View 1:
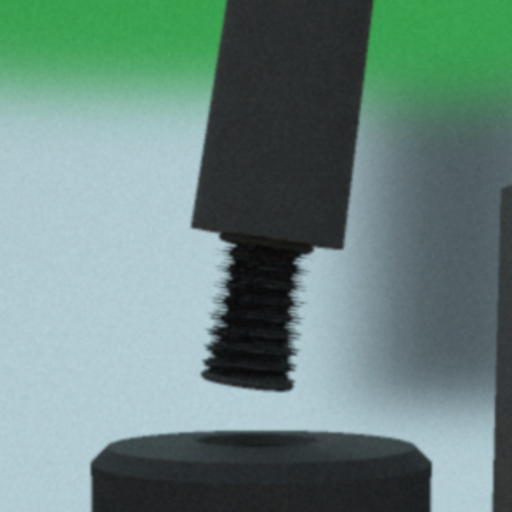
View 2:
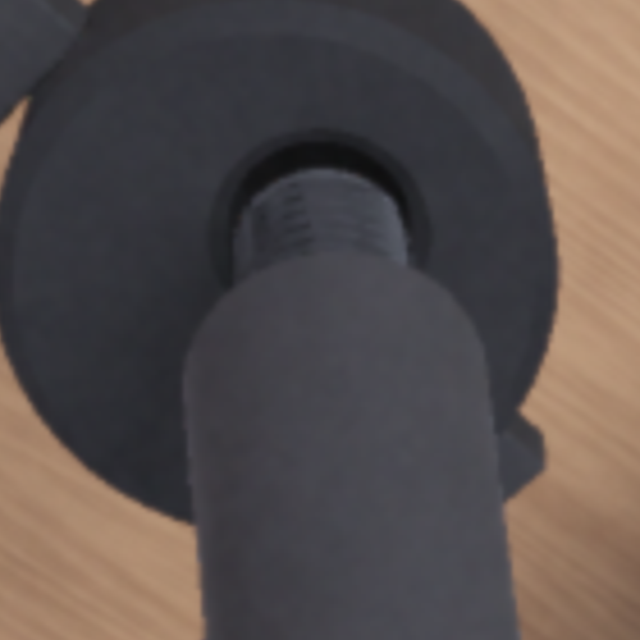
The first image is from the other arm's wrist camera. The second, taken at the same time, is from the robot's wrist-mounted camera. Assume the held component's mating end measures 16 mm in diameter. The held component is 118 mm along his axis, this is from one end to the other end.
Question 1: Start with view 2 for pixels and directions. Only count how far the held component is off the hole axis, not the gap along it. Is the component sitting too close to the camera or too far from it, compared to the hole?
Too close

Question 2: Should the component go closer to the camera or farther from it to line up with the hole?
Farther

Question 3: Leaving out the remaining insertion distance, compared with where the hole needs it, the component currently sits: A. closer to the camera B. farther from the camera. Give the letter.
A

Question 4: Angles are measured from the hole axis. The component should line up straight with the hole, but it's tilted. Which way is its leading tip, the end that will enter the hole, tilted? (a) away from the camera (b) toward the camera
b

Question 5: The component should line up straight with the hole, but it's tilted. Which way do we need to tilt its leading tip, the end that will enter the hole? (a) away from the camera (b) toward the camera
a

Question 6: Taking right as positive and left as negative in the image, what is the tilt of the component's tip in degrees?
-4°
